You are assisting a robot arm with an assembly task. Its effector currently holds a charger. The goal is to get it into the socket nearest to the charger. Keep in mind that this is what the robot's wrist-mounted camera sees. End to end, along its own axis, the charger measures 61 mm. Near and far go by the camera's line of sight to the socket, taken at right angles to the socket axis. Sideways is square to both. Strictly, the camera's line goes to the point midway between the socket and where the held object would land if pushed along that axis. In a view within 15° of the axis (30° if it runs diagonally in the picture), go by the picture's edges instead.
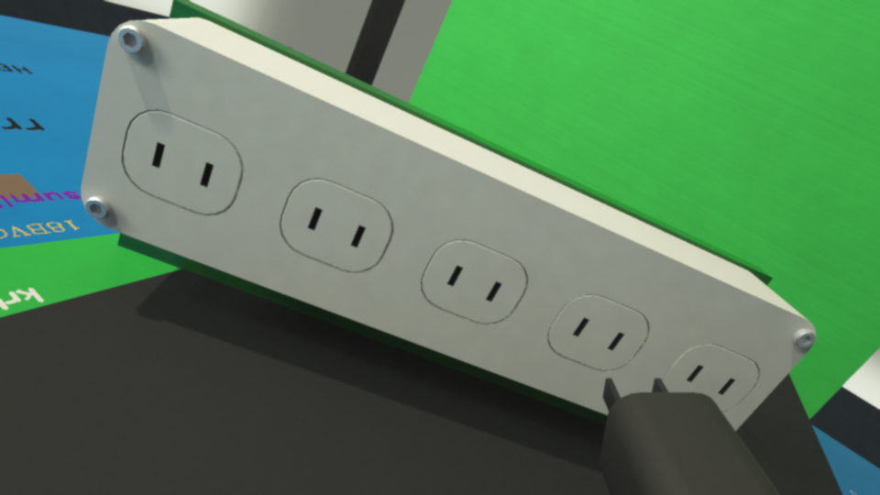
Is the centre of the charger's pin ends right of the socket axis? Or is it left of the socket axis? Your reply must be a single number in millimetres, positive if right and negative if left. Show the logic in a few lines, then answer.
Tip at (630, 386), socket at (598, 334)
Gap along the axis ≈ 25.6 mm
Pushed straight in, it lands at (602, 331)
Its miss has a component of 4.3 px right
Scale that way ≈ 3.31 px/mm
Offset = 4.3 / 3.31 = 1.3 mm
Answer: +1.3
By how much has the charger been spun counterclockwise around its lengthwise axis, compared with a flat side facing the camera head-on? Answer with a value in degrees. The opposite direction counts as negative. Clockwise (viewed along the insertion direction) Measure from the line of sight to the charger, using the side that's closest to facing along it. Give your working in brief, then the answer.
Across its tip, its midline runs from (603, 386) to (657, 386)
Square to the camera, that would run from (605, 397) to (656, 376)
So it's rolled about 29° clockwise
Answer: -29
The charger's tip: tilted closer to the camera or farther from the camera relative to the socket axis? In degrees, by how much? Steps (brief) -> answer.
If it were straight, the charger would be seen about 44° from end-on
It's seen about 43° from end-on
Its tail end leans 44 - 43 = 1° closer to the camera, so its tip points farther from the camera
Answer: farther, 1°
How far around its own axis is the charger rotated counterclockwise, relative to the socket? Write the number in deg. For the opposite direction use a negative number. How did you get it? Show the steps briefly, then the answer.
Across its tip, its midline runs from (603, 386) to (657, 386)
Matched to the socket, that would run from (607, 377) to (653, 395)
So it's rolled about 25° counterclockwise
Answer: +25
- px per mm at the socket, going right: 3.3
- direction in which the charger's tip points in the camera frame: [0.00, -0.41, 0.91]
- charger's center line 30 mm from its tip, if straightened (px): (679, 480)
